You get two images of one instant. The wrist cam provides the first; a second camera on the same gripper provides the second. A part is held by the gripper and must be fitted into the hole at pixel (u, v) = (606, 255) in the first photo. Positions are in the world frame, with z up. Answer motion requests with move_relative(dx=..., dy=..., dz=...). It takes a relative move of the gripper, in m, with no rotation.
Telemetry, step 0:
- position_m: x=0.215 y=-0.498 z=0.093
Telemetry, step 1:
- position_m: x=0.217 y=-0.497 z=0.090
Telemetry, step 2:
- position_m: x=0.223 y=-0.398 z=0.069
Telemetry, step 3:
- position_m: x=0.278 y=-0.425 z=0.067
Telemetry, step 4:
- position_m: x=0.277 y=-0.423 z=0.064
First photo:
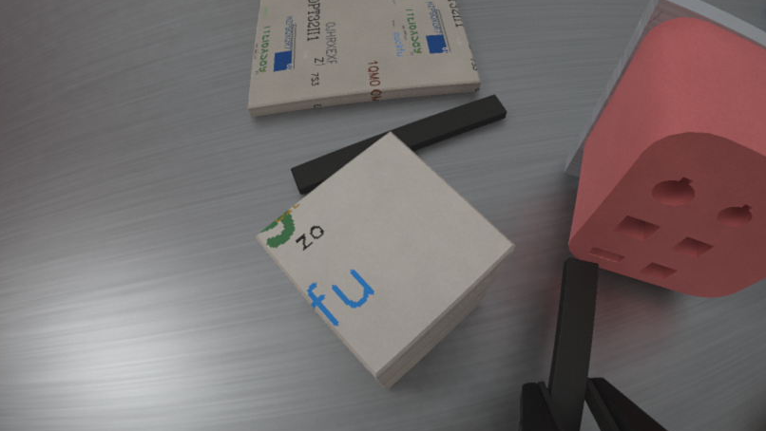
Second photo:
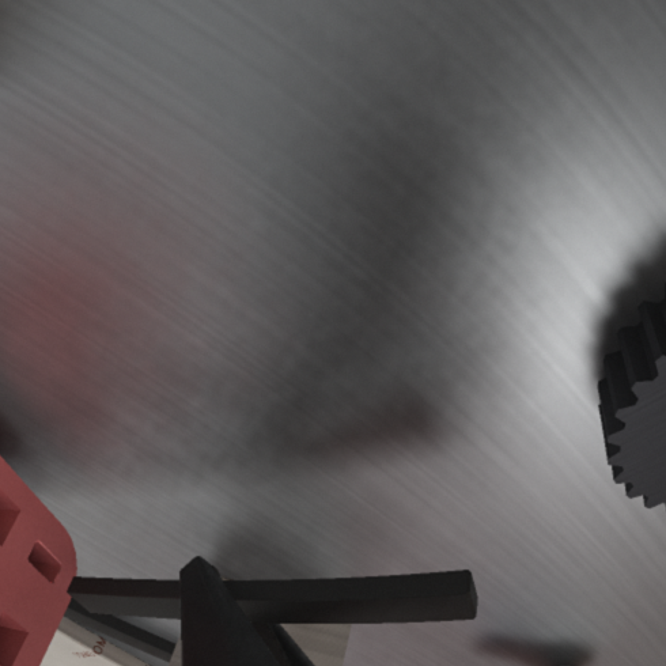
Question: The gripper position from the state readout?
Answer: x=0.277 y=-0.423 z=0.064

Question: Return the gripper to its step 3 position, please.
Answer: move_relative(dx=0.001, dy=-0.002, dz=0.003)

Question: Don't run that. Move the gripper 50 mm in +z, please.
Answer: move_relative(dx=0.000, dy=0.000, dz=0.050)
